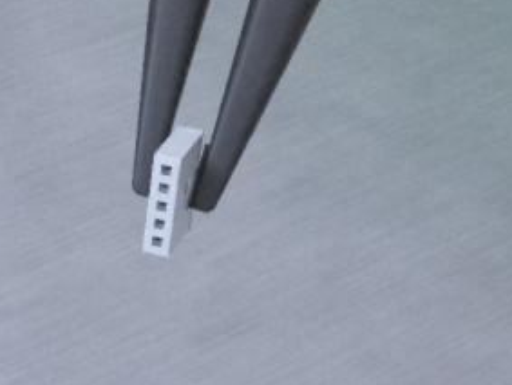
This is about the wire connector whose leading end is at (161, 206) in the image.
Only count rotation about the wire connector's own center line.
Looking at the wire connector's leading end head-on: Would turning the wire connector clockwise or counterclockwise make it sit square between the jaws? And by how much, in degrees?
4.4° clockwise
